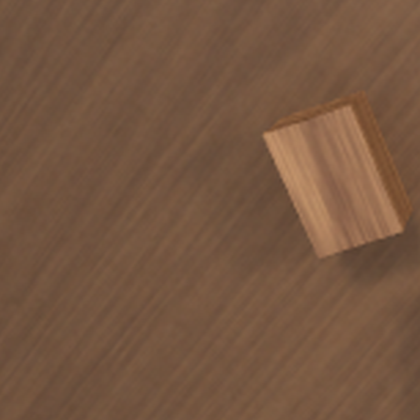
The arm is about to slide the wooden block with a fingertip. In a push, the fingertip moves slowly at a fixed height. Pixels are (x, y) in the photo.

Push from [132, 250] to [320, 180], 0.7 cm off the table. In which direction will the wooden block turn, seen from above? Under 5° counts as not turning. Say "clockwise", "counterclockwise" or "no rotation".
no rotation

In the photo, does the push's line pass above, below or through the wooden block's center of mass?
Through it

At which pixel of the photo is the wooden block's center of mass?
[341, 174]
